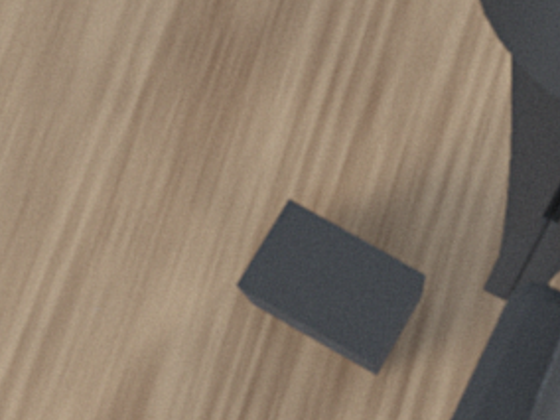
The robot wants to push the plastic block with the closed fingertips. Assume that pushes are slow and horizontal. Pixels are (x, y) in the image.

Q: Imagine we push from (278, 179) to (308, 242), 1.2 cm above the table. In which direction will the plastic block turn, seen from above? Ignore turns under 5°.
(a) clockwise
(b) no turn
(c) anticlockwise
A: b
